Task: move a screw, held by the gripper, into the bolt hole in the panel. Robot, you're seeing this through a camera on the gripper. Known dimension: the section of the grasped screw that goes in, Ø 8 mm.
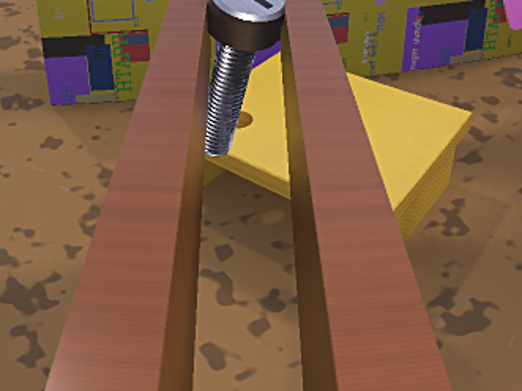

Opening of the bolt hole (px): (237, 119)
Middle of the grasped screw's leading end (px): (213, 145)
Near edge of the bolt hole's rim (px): (237, 128)
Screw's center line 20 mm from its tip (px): (229, 80)
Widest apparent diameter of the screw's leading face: 34 px
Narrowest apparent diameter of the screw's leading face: 23 px
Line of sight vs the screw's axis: 44 degrees
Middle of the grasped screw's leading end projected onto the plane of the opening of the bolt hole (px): (214, 172)
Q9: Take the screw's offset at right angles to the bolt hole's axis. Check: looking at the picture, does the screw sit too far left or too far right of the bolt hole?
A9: Too far left
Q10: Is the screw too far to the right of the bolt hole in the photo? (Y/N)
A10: N
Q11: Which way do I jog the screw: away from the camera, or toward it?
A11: away
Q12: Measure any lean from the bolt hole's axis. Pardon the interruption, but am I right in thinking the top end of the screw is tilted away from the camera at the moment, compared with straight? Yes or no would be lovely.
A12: No
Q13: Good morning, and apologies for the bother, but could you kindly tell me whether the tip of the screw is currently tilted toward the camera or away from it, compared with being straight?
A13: Away
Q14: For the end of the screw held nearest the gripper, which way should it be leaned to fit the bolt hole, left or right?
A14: left
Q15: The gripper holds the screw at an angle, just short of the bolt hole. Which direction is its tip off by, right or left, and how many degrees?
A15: Left, 11 degrees
